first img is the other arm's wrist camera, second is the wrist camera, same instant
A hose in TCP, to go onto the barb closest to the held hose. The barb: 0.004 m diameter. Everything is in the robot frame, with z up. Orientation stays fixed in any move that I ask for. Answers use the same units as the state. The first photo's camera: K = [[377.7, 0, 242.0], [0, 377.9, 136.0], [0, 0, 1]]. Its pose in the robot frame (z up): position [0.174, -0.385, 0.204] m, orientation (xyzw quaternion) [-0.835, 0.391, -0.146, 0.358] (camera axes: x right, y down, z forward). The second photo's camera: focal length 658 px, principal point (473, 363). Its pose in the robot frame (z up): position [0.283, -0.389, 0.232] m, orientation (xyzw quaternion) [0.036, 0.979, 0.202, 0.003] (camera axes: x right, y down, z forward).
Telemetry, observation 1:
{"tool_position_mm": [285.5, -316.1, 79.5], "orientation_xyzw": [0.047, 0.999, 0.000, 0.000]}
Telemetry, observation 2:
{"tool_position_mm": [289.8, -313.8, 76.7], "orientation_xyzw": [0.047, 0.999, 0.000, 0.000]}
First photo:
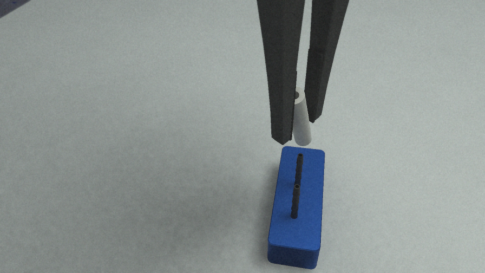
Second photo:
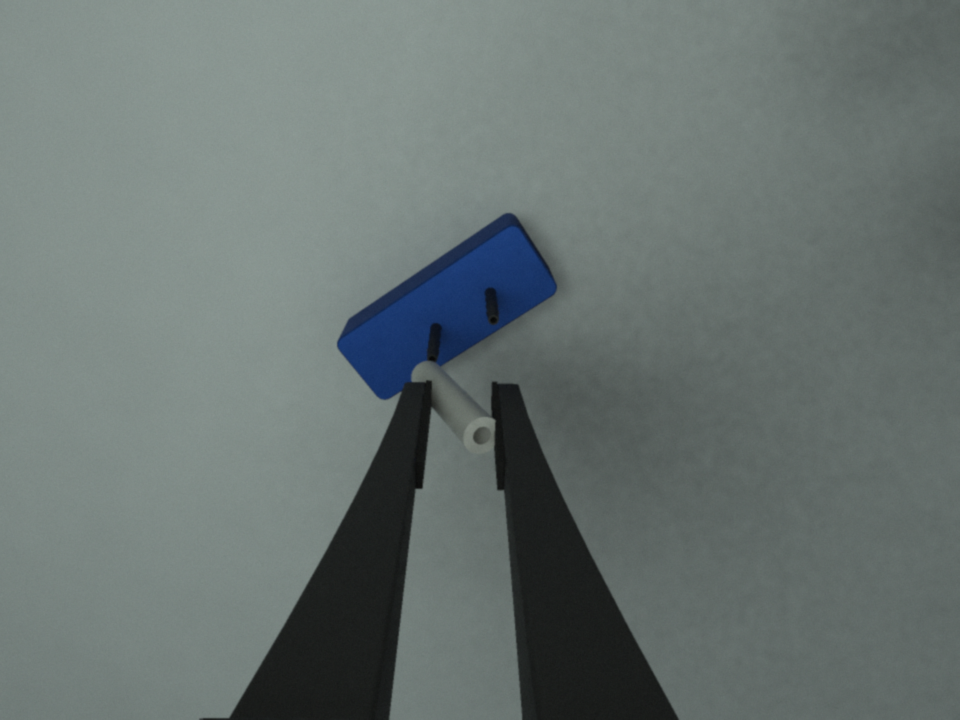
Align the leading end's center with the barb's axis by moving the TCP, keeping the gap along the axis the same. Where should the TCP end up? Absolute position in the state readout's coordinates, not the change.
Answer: [288.8, -313.7, 76.7]
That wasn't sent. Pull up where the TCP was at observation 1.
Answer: [285.5, -316.1, 79.5]
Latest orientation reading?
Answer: [0.047, 0.999, 0.000, 0.000]
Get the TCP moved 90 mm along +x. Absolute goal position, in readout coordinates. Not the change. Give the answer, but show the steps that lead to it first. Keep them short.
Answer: Now at [289.8, -313.8, 76.7]
Move by [90.0, 0.0, 0.0]
x: 289.8 + 90.0 = 379.8
y: -313.8 + 0.0 = -313.8
z: 76.7 + 0.0 = 76.7
Final answer: [379.8, -313.8, 76.7]
